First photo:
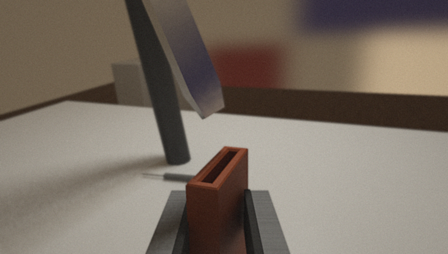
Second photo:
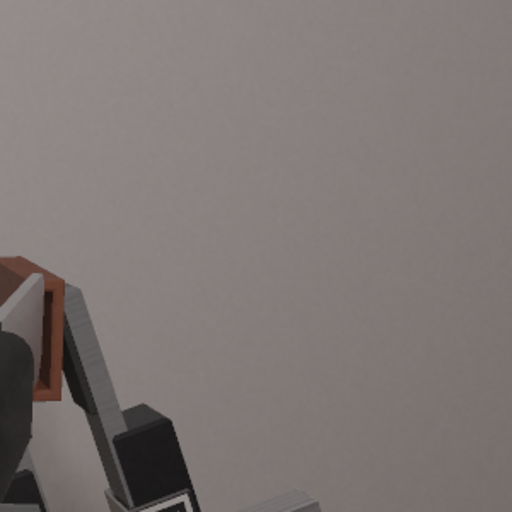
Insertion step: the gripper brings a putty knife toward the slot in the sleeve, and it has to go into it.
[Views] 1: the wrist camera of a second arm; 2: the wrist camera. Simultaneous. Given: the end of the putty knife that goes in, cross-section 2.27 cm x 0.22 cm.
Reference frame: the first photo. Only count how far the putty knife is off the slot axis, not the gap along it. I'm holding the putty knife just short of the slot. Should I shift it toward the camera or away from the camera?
I should shift it toward the camera.
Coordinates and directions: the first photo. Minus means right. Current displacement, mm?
2 mm
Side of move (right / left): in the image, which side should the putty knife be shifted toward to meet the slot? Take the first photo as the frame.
Right
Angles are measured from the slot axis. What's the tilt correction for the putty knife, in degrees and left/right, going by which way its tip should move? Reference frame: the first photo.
21° left
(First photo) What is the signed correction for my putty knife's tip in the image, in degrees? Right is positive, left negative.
-21°
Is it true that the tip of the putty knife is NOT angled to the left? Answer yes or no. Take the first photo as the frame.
yes
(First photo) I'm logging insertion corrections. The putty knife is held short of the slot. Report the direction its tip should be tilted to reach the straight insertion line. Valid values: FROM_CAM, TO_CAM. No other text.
FROM_CAM
